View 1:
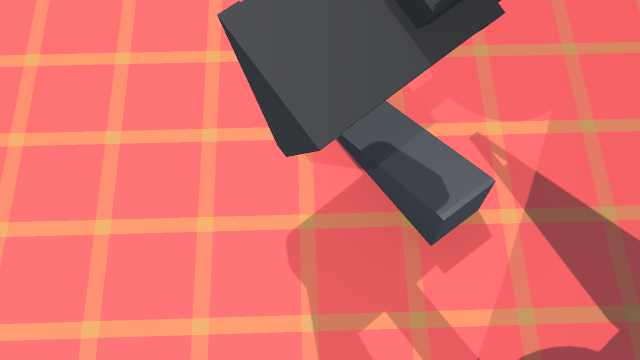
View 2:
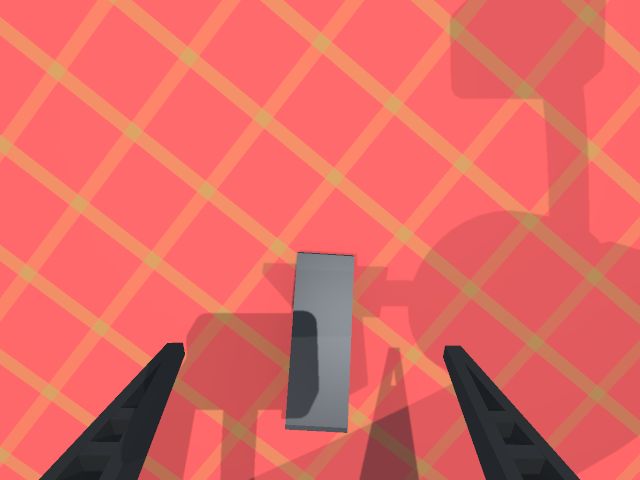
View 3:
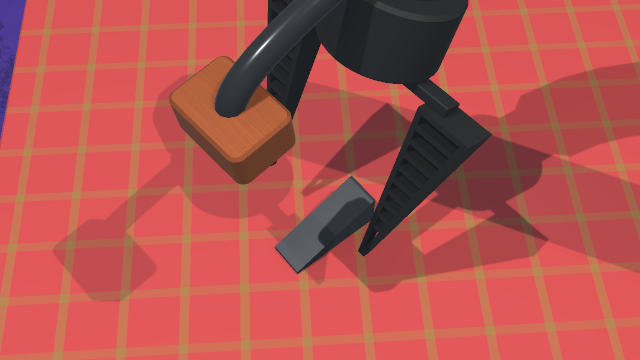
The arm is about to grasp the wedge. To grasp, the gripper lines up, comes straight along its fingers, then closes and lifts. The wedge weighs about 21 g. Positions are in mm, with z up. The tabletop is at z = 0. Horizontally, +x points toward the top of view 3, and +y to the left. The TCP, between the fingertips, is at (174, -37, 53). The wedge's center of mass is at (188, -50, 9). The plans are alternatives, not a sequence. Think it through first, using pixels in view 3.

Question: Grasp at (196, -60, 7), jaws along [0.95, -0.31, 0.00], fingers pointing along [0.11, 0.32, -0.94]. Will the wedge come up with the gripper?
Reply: Open fingertips: (331, 262) and (366, 165)
Their height above the table: 7 mm
Way in: clear.
The fingers overlap it by 21 mm from their tips.
They meet a corner or a slope.
That's too steep for friction to hold.
Answer: No.

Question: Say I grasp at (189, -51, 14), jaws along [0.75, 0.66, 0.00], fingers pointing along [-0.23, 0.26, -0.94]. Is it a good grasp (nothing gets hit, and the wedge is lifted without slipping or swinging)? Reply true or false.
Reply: Open fingertips: (297, 177) and (376, 256)
Their height above the table: 14 mm
Way in: clear.
The fingers overlap it by 7 mm from their tips.
Width at the pads: 23 mm
Once gripped, the pads press on it head-on.
Weight: about 21 g
Center of mass: (334, 220)
The pads can hold that.
Answer: true

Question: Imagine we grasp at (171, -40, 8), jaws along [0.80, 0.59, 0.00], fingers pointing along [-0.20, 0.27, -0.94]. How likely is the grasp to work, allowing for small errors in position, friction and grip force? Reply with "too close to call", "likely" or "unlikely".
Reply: Open fingertips: (284, 202) and (356, 289)
Their height above the table: 8 mm
Way in: clear.
The fingers overlap it by 6 mm from their tips.
Width at the pads: 25 mm
Once gripped, the pads press on it about 10° from head-on.
Weight: about 21 g
Center of mass: (334, 220)
The pads can hold that.
Answer: likely

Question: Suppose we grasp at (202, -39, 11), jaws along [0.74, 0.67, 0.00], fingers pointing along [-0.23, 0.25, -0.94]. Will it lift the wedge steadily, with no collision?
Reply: Open fingertips: (279, 164) and (358, 240)
Their height above the table: 11 mm
Way in: clear.
The fingers overlap it by 11 mm from their tips.
Width at the pads: 24 mm
Once gripped, the pads press on it head-on.
Weight: about 21 g
Center of mass: (334, 220)
The pads can hold that.
Answer: Yes.

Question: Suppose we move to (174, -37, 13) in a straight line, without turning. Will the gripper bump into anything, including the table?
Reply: Path of the gripper's tip: (315, 205) to (315, 236)
Height above the table: 53 mm to 13 mm
Nothing is in the way.
Answer: No.

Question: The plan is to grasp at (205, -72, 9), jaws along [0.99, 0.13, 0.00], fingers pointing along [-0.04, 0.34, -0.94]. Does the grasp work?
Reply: Open fingertips: (358, 149) and (376, 250)
Their height above the table: 9 mm
Way in: clear.
The fingers overlap it by 13 mm from their tips.
They only catch its edge, so the first finger pushes it aside.
Answer: No.
